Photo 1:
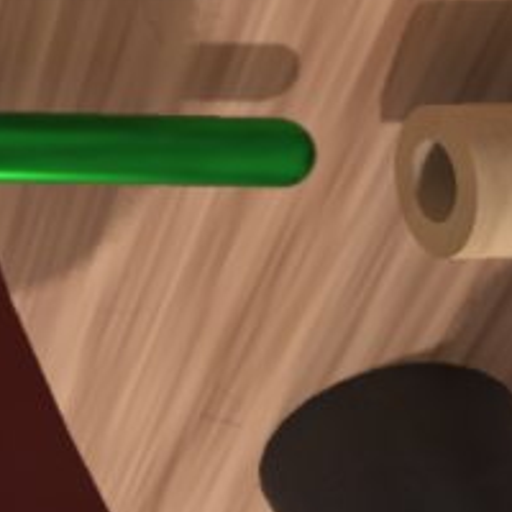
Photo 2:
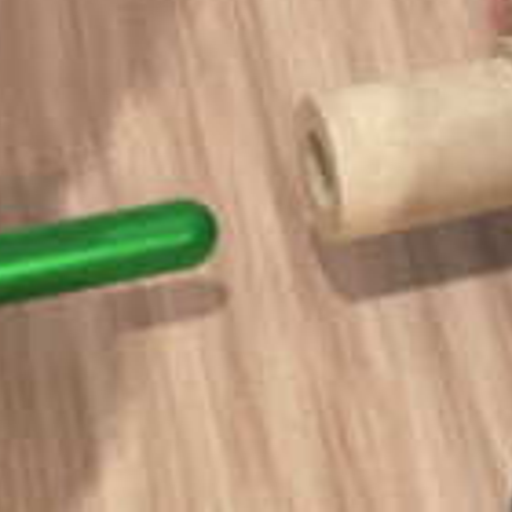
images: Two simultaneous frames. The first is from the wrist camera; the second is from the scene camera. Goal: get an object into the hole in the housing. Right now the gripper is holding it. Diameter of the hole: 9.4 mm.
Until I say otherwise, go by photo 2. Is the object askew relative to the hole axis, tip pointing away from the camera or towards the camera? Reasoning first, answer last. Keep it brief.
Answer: Tip at (217, 227)
20 mm back along its center line: (41, 261)
If it were straight, that would be at (43, 264)
The difference has a component of 1.4 px away from the camera
At about 1.76 px/mm, that's 1.4 / 1.76 = 0.8 mm
Its rear end leans asin(0.8 / 20) = 2° that way, so its tip points towards the camera
=> towards

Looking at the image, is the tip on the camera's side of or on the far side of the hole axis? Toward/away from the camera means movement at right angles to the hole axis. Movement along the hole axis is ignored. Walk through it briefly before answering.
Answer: Photo 2: tip at (217, 227), hole at (318, 169)
Photo 1: tip at (312, 153), hole at (433, 180)
Let g be the gap along the axis, d the offset away from photo 2's camera, and s the offset downward in photo 2
s ≈ 4.1 mm
In photo 2 it looks 12.3 mm out along the axis: 0.97 g + 0.25 d = 12.3
In photo 1 it looks -3.5 mm across the axis (down is positive): -1.0 d - 0.09 s = -3.5
Solving: g = 11.9 mm, d = 3.1 mm
=> far side

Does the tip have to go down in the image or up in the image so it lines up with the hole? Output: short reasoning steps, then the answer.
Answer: Tip at (217, 227), hole at (318, 169)
Gap along the axis ≈ 11.9 mm
Pushed straight in, it lands at (318, 206)
Its miss has a component of 35.9 px down in the image
Scale that way ≈ 8.71 px/mm
Offset = 35.9 / 8.71 = 4.1 mm
=> up

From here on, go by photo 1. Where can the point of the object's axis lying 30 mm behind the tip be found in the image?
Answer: (60, 148)

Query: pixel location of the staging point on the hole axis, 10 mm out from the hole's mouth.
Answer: (346, 182)

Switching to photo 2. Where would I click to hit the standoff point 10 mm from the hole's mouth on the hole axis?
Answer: (233, 187)

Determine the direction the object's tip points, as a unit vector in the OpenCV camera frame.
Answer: [0.90, -0.12, 0.41]

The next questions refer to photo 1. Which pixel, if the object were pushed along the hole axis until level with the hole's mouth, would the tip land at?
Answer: (412, 151)

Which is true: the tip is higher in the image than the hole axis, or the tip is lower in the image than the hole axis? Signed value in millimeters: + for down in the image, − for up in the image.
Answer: -3.4

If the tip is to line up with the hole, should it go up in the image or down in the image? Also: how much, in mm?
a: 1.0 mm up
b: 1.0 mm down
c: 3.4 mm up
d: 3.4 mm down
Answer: d
